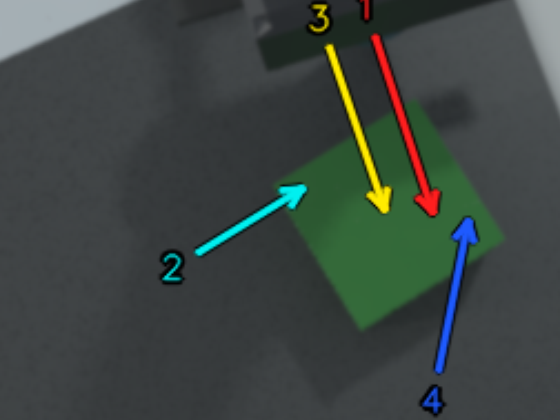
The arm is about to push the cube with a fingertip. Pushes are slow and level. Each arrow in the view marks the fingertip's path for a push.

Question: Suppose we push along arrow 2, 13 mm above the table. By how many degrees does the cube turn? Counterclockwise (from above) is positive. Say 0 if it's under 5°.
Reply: -23

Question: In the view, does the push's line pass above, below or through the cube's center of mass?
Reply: Above it

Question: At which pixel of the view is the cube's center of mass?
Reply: (386, 221)

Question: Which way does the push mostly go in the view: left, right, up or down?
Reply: right

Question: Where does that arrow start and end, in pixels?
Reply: From (198, 252) to (302, 188)
